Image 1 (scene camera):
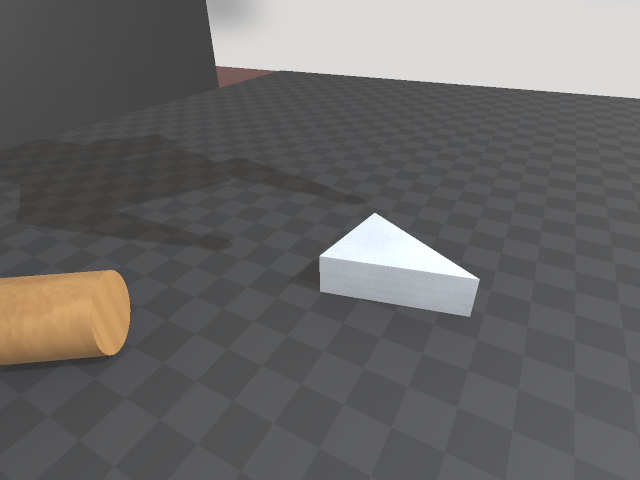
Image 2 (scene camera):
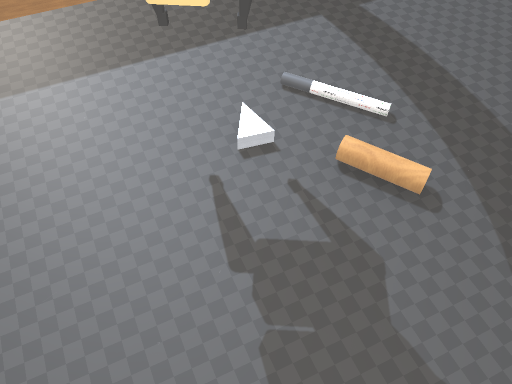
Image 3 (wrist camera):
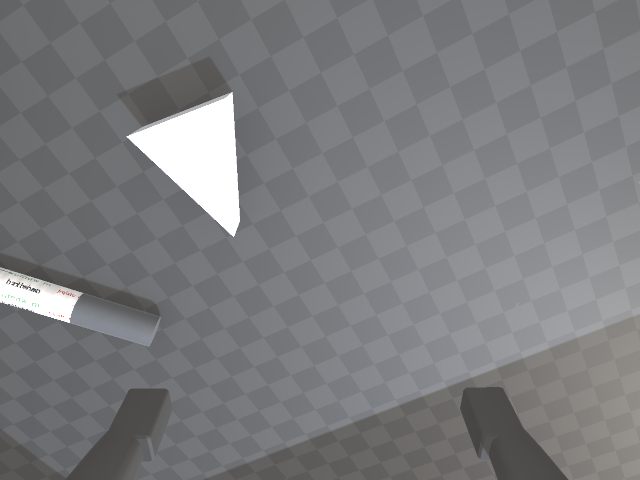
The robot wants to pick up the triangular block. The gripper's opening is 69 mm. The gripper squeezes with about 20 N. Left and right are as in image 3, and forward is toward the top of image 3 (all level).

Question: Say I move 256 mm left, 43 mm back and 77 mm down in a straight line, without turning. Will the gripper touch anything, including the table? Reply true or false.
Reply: false
